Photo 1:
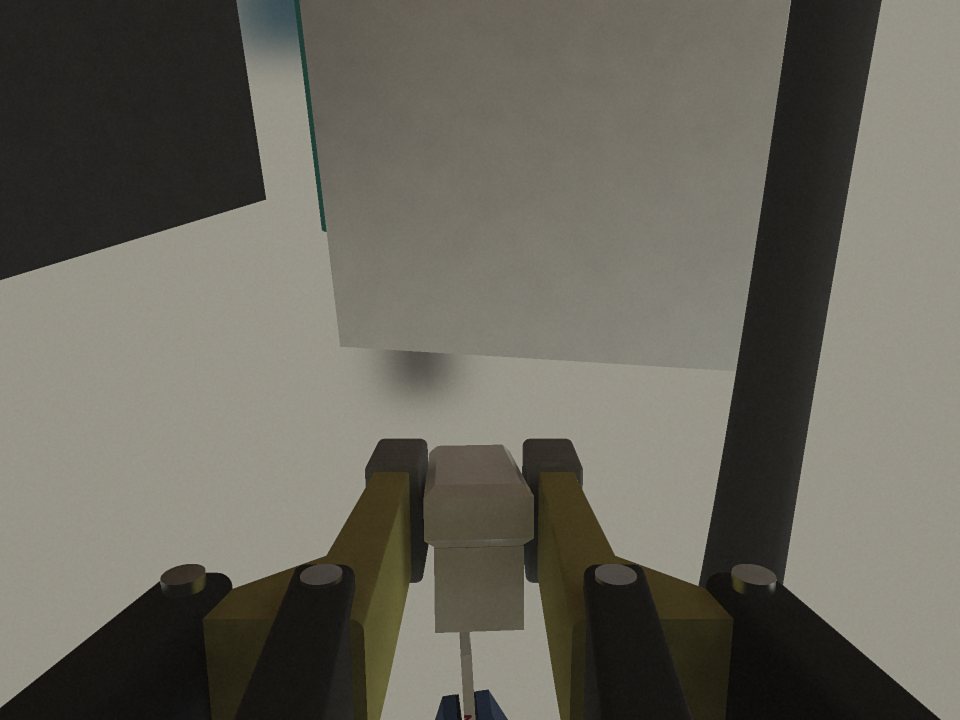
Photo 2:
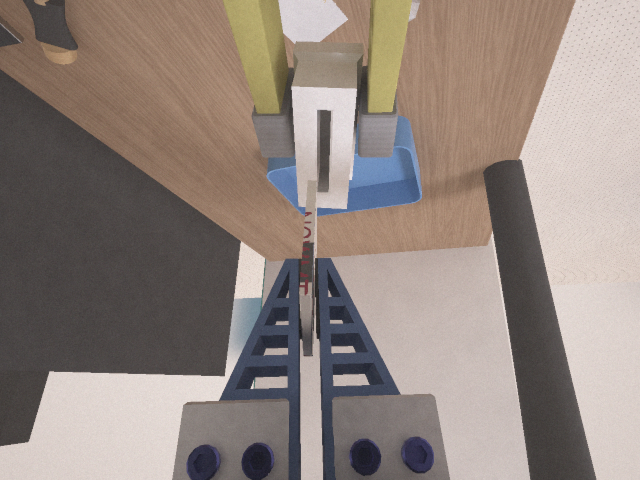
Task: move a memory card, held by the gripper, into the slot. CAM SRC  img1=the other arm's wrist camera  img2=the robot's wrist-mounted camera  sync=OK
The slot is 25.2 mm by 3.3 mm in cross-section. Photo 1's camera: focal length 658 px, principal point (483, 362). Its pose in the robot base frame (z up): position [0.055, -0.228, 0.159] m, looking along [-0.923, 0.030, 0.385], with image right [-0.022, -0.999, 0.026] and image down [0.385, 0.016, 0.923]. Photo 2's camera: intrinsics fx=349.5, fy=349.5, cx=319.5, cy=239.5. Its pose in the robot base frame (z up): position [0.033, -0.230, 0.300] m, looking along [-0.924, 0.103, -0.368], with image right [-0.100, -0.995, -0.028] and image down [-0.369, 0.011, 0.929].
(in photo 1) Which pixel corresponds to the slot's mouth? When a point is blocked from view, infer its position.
(474, 587)
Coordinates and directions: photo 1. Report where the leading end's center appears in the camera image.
(464, 628)
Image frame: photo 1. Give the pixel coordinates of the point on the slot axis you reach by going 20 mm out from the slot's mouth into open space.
(475, 690)
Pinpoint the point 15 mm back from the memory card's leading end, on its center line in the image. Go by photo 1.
(468, 700)
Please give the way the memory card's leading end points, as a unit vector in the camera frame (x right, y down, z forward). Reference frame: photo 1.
[-0.06, -1.00, -0.02]
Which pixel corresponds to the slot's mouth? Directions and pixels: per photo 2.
(323, 156)
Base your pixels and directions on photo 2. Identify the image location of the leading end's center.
(312, 217)
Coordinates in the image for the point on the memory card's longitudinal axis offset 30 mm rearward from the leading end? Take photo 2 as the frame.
(307, 320)
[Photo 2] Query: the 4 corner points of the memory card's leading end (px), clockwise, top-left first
(307, 179), (316, 179), (316, 248), (309, 248)
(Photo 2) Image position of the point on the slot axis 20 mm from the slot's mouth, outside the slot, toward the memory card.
(317, 210)
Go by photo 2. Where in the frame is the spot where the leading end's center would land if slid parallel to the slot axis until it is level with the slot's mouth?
(316, 186)
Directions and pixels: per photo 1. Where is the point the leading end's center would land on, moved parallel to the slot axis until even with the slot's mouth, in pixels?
(463, 568)
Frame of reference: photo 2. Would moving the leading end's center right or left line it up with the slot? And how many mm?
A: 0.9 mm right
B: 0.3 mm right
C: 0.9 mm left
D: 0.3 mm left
A
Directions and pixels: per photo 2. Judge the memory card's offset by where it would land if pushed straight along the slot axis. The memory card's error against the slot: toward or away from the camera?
Away
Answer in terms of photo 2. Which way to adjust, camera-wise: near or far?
Near.
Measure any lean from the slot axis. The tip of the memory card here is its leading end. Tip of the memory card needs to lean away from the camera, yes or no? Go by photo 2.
No
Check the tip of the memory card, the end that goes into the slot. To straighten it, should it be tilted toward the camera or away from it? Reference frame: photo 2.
Toward the camera
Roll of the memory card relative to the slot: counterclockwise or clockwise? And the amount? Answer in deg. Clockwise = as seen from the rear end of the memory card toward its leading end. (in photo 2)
0 degrees
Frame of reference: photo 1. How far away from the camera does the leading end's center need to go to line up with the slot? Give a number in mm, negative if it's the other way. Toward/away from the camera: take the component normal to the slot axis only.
-9.9
